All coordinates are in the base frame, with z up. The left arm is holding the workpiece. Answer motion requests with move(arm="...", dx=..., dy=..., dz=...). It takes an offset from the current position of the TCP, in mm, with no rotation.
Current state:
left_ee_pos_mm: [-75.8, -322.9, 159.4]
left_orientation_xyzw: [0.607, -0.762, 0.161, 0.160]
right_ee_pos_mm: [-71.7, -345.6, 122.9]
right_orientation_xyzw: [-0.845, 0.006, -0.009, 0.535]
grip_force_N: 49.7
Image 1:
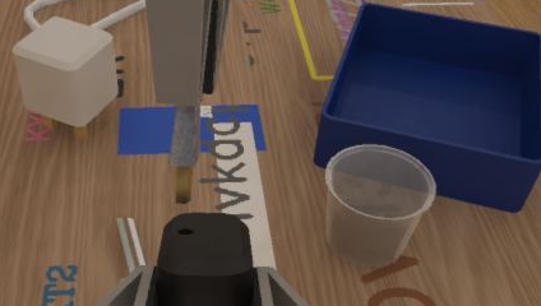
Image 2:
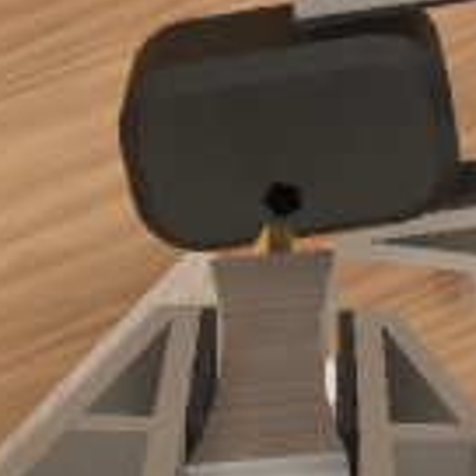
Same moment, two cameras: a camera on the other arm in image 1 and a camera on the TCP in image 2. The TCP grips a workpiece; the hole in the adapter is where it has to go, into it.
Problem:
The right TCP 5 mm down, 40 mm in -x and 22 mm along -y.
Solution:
move(arm="right", dx=-40.0, dy=-22.0, dz=-5.0)
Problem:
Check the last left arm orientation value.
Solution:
[0.607, -0.762, 0.161, 0.160]
